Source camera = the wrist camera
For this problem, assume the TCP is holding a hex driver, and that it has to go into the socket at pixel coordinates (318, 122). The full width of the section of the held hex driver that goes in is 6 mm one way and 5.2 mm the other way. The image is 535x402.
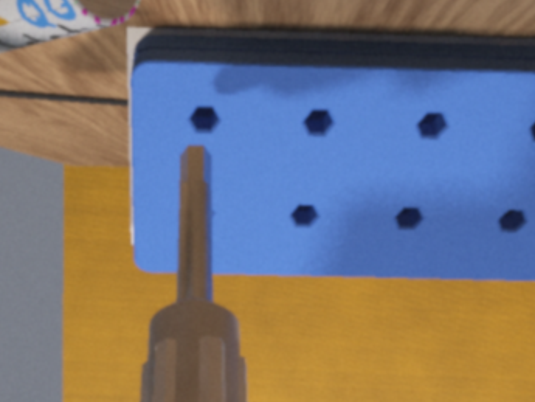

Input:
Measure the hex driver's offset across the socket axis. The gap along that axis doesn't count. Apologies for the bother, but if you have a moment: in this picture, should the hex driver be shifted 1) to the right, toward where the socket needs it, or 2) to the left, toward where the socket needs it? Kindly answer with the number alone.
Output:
1
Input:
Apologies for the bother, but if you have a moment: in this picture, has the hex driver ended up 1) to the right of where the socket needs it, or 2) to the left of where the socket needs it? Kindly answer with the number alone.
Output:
2
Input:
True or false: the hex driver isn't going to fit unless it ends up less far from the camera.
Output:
False
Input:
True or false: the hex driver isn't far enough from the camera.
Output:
True
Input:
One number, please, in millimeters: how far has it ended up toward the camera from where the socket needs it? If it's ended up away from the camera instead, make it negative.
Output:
+7.8 mm
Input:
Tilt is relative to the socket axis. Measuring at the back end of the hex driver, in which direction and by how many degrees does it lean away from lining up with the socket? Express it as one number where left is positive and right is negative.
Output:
+3°
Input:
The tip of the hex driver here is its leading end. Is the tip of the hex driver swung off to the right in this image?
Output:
Yes.
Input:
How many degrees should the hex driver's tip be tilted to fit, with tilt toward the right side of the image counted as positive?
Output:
-3°
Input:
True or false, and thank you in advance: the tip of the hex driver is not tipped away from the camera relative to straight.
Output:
True
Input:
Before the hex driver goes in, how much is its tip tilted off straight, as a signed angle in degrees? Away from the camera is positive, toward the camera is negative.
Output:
-11°
